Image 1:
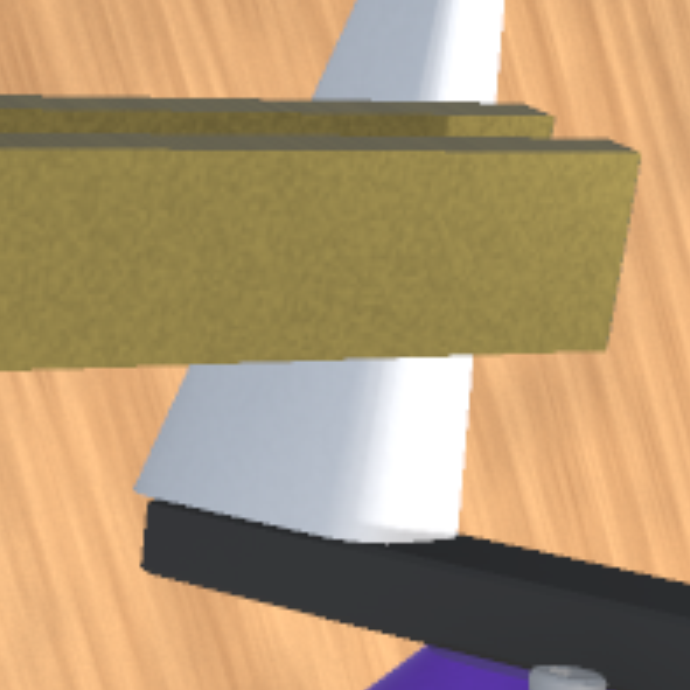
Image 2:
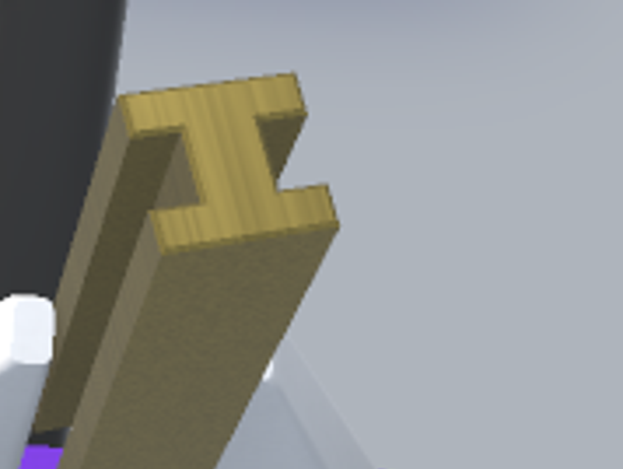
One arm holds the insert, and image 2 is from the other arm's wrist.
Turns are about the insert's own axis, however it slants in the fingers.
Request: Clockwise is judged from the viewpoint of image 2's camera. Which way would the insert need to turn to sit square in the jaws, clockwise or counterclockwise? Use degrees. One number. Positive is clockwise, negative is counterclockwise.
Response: +16

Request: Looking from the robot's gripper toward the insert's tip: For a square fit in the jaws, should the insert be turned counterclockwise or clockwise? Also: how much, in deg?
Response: 16° counterclockwise

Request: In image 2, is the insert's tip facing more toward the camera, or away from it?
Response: Toward

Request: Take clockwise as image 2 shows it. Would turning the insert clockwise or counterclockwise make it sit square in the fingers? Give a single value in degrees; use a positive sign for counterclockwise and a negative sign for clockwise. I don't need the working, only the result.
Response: -16
